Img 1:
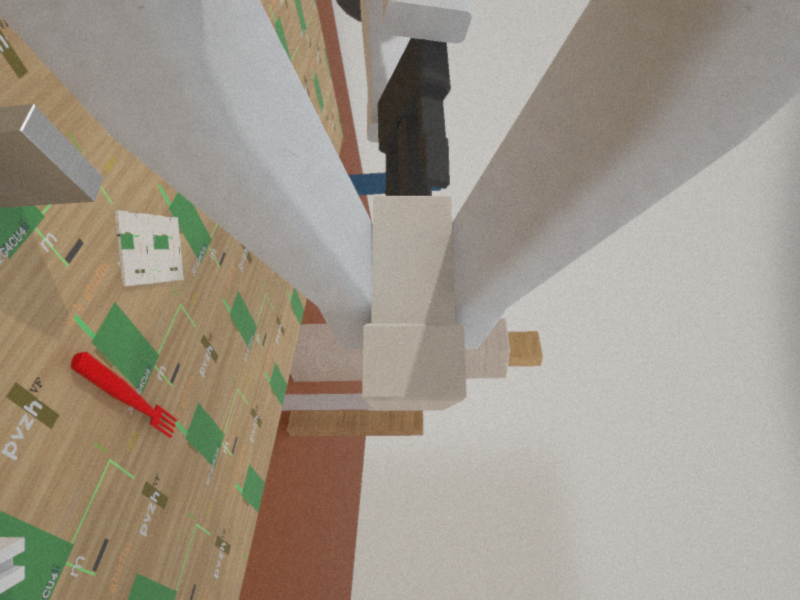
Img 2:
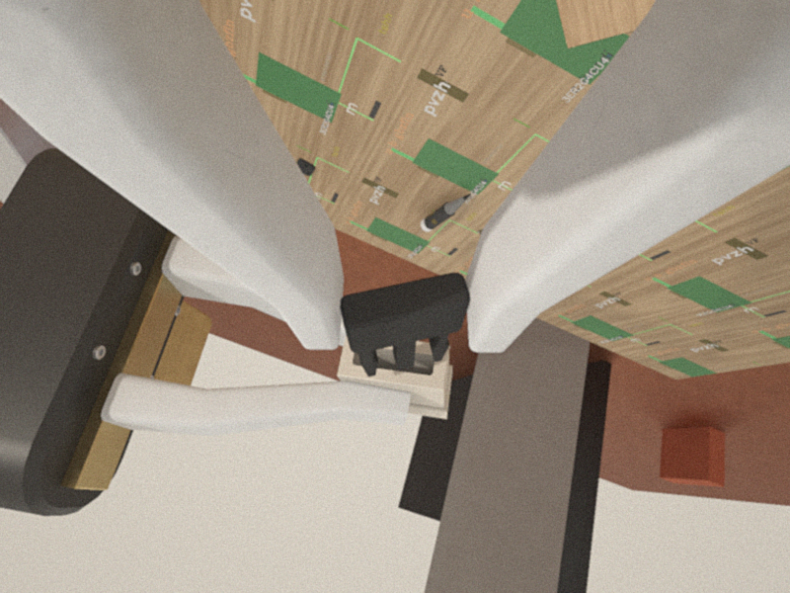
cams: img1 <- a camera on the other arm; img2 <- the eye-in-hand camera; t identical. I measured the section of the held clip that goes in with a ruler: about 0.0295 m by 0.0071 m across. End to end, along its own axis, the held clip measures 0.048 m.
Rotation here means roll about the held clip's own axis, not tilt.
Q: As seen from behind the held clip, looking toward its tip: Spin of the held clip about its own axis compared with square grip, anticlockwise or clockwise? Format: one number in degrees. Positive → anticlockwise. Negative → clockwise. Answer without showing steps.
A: 14
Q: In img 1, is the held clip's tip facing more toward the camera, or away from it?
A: toward
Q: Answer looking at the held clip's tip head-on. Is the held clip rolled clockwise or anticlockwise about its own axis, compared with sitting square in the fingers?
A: clockwise
